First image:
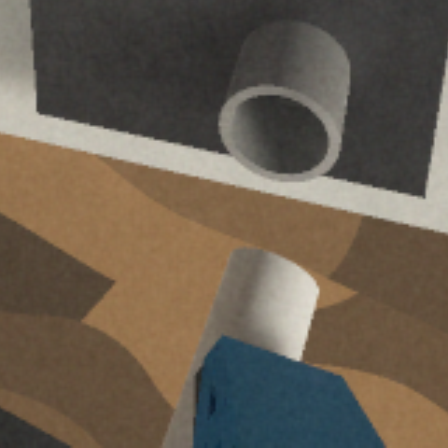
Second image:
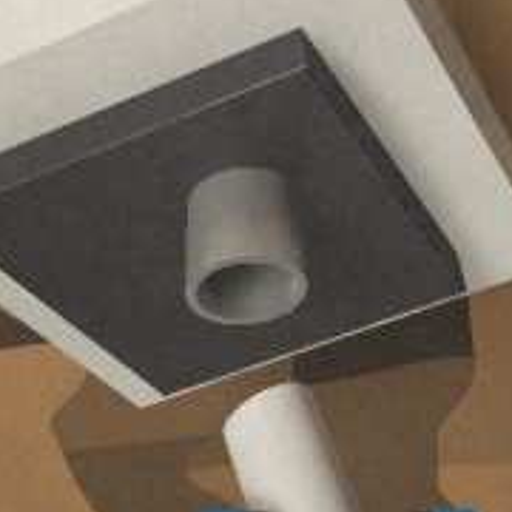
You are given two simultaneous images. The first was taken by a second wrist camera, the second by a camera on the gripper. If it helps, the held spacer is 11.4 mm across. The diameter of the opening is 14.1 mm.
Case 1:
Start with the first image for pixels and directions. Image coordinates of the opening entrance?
[278, 135]
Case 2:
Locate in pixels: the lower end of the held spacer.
[273, 274]
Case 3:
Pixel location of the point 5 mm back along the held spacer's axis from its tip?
[260, 316]
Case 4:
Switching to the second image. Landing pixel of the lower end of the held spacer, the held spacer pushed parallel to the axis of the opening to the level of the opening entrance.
[261, 273]
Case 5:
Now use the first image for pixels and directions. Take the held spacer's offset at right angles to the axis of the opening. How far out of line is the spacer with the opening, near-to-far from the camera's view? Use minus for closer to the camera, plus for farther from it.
+3.4 mm
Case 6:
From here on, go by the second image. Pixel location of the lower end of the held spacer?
[268, 412]
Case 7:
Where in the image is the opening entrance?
[246, 291]
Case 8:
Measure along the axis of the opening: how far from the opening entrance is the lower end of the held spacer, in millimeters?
18.4 mm
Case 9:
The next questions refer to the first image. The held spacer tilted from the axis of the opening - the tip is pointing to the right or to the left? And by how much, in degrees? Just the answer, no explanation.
Right, 6 degrees
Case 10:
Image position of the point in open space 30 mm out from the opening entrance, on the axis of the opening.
[230, 336]
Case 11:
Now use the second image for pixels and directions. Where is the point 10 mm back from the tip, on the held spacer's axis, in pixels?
[299, 498]
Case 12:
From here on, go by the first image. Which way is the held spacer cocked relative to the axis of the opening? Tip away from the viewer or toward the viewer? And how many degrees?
Toward, 17 degrees
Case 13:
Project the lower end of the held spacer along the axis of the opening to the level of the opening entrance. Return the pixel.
[297, 159]
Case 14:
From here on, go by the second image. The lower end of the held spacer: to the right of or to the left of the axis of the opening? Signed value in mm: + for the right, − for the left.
2.1
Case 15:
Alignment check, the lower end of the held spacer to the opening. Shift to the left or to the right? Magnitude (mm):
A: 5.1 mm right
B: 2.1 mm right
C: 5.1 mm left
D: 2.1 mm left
D
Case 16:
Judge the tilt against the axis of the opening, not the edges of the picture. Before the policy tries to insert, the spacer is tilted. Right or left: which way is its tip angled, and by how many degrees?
Left, 18 degrees
